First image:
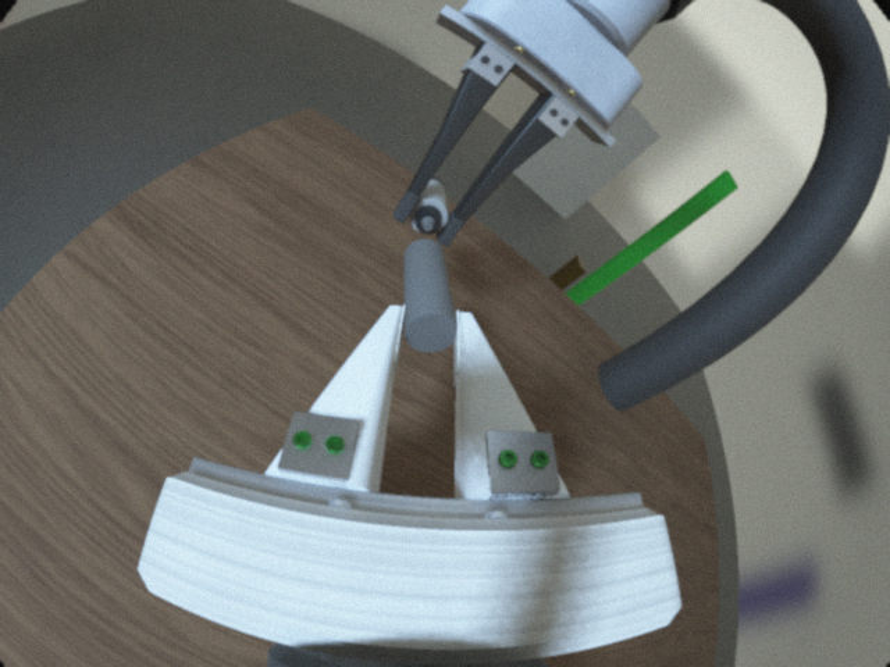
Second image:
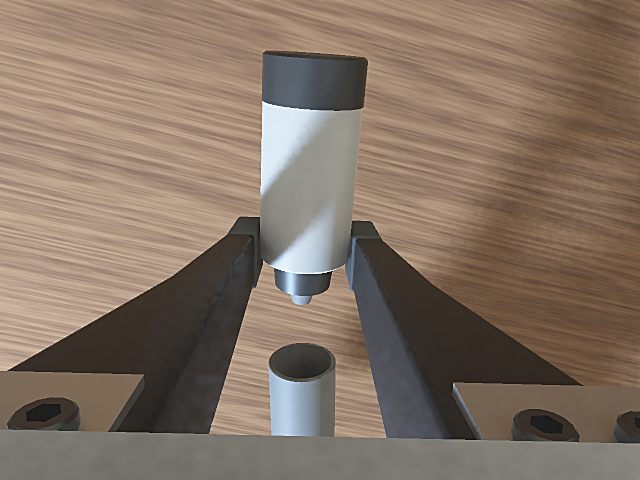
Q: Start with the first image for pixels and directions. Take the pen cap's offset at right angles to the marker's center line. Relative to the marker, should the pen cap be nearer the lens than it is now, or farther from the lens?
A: Nearer
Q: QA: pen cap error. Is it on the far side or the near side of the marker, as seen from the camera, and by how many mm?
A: Far side, 5.1 mm
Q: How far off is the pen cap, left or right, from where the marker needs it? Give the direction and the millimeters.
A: 1.5 mm left
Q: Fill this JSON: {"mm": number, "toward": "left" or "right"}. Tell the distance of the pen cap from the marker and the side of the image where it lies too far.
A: {"mm": 1.5, "toward": "left"}
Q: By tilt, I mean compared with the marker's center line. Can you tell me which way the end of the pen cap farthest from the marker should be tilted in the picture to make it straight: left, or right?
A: Left
